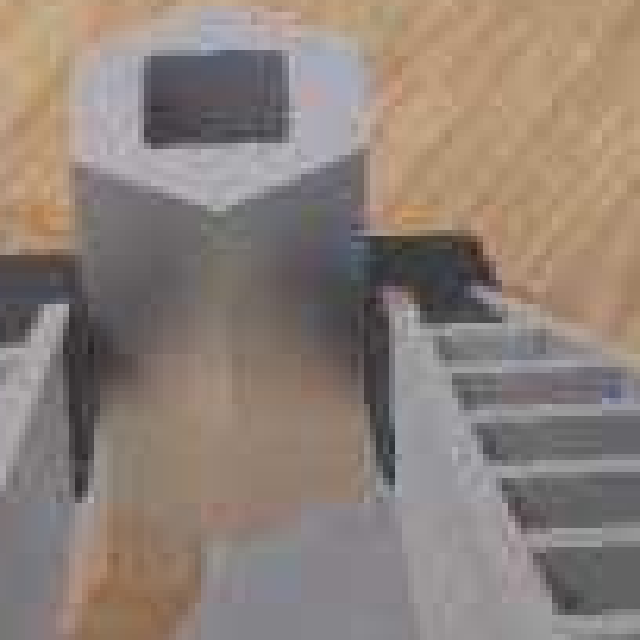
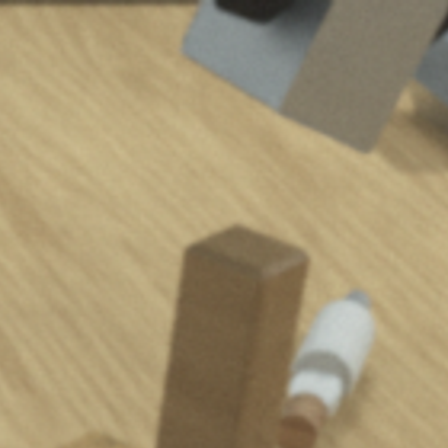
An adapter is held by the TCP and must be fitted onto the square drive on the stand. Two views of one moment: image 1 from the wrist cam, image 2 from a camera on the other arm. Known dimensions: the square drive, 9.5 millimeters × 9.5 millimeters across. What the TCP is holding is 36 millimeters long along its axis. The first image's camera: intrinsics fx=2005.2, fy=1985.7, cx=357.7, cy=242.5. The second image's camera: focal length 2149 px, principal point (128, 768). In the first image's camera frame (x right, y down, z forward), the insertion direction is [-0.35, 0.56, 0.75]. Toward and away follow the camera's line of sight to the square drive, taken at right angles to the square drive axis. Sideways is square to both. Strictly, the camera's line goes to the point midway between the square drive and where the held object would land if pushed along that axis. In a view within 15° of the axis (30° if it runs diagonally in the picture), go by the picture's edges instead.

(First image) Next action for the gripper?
Swing the adapter's top 22.0° right, pivoting on its bottom. Move the adapter 1 mm left and 2 mm toward the camera. Then push it straight on.
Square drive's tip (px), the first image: (153, 536)
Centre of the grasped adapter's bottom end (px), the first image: (235, 439)
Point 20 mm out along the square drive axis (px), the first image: (224, 422)
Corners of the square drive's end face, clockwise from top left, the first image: (108, 488), (199, 500), (198, 584), (105, 573)
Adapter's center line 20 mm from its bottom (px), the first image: (225, 263)
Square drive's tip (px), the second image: (248, 246)
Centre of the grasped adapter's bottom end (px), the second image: (273, 98)
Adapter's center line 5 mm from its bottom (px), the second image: (298, 47)
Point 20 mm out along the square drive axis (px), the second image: (282, 42)
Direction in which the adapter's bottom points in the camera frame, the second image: [-0.45, 0.81, 0.38]
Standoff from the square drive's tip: 16 mm
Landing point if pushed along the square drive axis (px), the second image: (246, 256)
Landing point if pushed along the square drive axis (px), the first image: (179, 526)

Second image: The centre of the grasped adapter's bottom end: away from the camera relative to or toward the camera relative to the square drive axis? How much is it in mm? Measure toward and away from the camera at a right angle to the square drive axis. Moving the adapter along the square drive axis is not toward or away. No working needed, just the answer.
3 mm toward

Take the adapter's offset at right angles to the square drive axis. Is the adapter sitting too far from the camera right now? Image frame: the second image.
No
